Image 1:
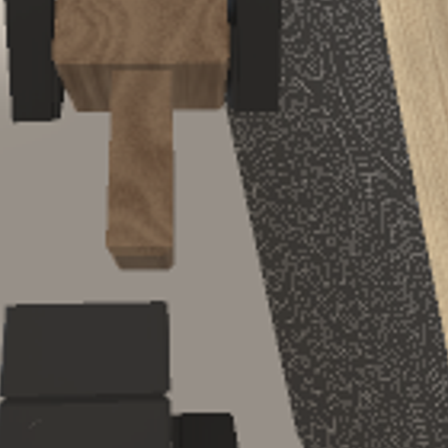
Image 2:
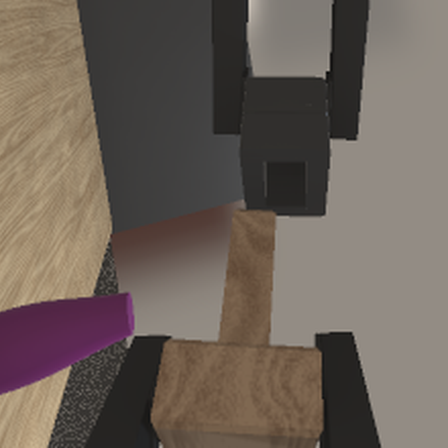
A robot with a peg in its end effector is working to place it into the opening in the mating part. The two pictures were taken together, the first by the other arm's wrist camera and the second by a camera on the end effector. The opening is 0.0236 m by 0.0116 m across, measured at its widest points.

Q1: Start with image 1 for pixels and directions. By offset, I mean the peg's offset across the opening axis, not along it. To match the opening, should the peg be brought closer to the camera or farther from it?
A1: Closer

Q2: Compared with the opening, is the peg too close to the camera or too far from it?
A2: Too far

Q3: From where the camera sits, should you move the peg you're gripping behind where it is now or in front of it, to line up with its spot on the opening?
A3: In front

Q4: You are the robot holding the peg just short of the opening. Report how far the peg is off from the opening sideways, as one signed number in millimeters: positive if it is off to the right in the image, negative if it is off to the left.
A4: +8.5 mm

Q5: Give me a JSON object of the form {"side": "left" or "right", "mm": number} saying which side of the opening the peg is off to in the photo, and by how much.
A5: {"side": "right", "mm": 8.5}

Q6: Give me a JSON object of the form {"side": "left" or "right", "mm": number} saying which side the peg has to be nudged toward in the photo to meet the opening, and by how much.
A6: {"side": "left", "mm": 8.5}
